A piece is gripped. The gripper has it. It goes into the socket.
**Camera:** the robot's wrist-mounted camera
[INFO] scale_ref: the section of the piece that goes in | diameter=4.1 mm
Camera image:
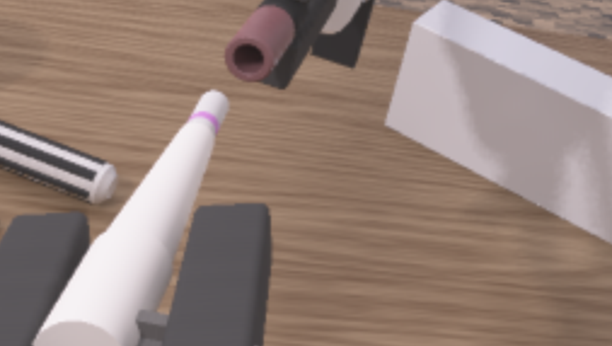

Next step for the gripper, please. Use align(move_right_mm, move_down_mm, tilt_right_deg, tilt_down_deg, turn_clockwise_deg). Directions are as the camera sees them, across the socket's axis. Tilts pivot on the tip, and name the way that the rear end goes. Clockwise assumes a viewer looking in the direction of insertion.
align(2.1, -2.8, -5, 0, 0)
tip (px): (216, 101)
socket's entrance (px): (248, 59)
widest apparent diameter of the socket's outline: 32 px
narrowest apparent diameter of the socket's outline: 29 px
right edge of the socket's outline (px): (263, 60)
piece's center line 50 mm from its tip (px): (97, 327)
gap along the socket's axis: 8.6 mm
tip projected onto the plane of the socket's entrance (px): (234, 76)
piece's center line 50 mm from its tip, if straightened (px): (49, 326)
